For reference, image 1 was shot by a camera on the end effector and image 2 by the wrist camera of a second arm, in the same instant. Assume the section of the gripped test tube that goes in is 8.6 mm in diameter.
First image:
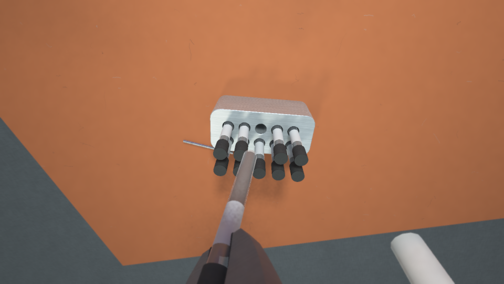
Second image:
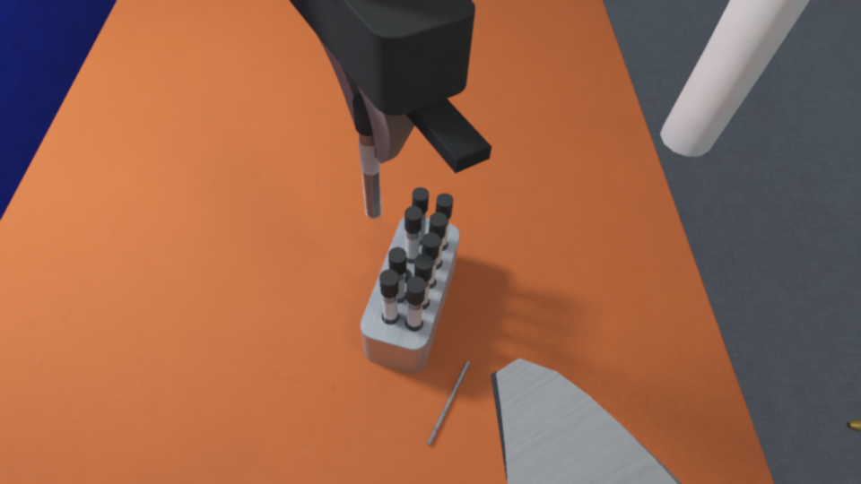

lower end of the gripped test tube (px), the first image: (250, 155)
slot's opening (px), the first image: (260, 129)
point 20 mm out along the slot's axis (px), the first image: (260, 139)
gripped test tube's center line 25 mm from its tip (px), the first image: (242, 181)
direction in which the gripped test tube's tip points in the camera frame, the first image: [0.15, -0.52, 0.84]
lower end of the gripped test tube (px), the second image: (373, 213)
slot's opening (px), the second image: (405, 275)
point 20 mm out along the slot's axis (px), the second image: (405, 259)
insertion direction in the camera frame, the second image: [-0.04, 0.55, 0.83]
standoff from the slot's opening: 70.9 mm
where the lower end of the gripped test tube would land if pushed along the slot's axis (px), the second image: (378, 279)
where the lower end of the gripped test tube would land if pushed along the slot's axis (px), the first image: (253, 113)
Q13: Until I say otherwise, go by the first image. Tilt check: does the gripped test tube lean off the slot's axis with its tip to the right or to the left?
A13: right
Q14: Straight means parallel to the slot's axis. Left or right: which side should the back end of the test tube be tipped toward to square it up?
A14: Right
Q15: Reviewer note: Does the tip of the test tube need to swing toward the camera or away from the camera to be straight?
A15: The tip needs to swing 3° away from the camera.
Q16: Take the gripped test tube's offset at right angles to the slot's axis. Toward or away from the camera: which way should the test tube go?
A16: Away from the camera
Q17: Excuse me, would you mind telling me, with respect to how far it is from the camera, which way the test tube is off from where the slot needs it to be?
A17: Too near the camera
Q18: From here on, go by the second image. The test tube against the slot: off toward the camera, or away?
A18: toward the camera
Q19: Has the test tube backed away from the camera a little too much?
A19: No
